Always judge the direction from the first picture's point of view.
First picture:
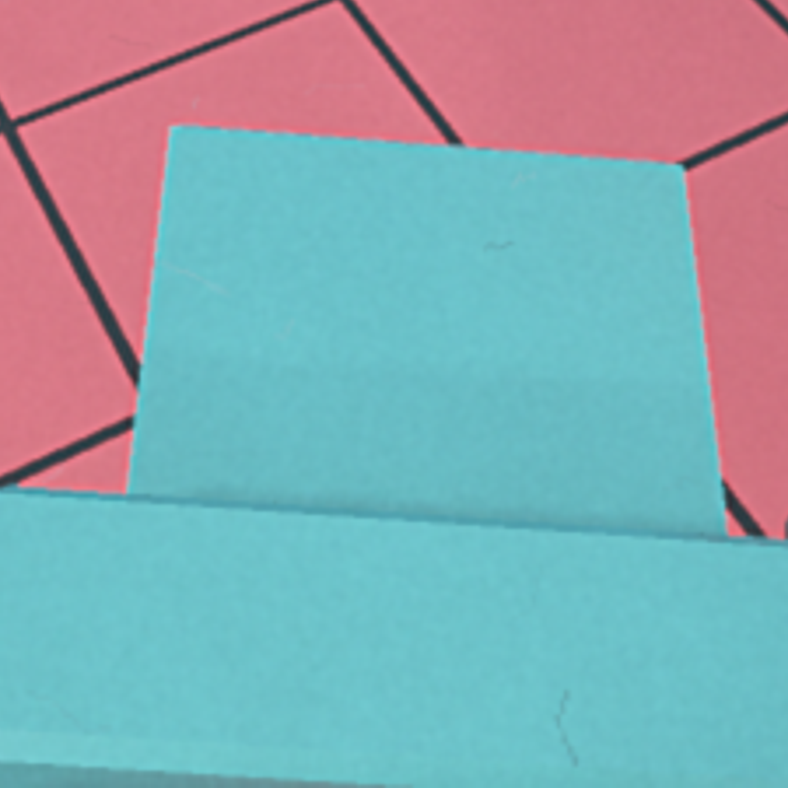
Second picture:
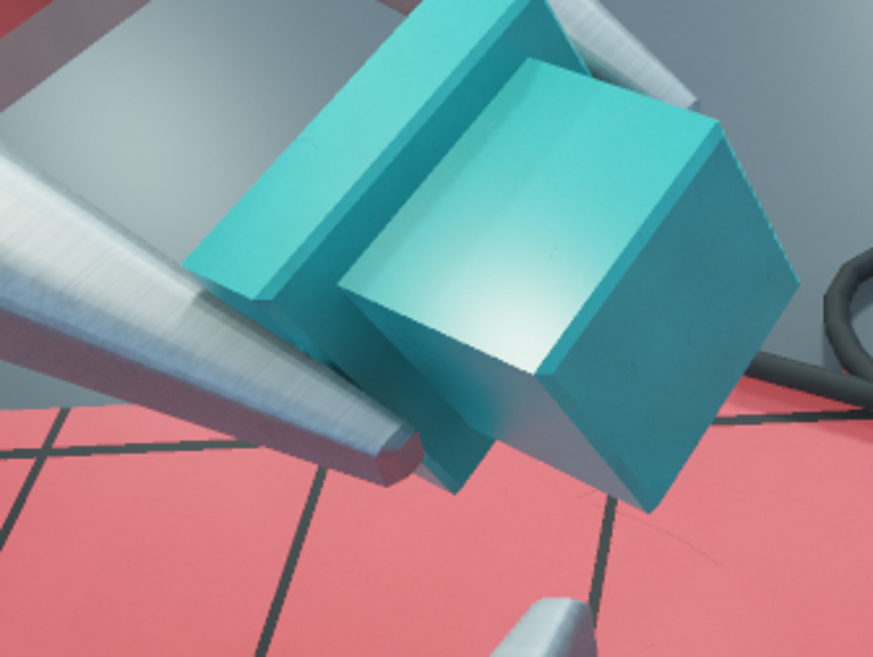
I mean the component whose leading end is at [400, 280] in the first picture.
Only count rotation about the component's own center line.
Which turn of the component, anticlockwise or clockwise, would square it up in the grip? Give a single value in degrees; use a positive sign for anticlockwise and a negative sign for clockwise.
8
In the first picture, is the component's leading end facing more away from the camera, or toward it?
Away
